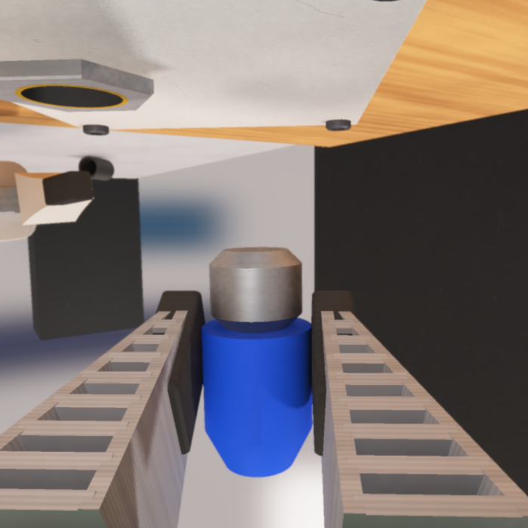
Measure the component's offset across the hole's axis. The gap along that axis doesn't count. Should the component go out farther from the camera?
Yes

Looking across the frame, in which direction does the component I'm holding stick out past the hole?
To the right.
